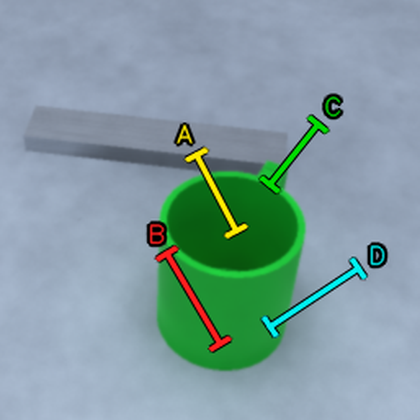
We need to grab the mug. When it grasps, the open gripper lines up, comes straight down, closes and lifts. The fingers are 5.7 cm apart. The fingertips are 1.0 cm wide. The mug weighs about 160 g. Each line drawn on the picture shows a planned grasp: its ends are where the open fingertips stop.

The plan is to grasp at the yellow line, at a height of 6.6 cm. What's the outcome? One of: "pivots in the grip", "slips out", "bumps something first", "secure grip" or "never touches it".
secure grip
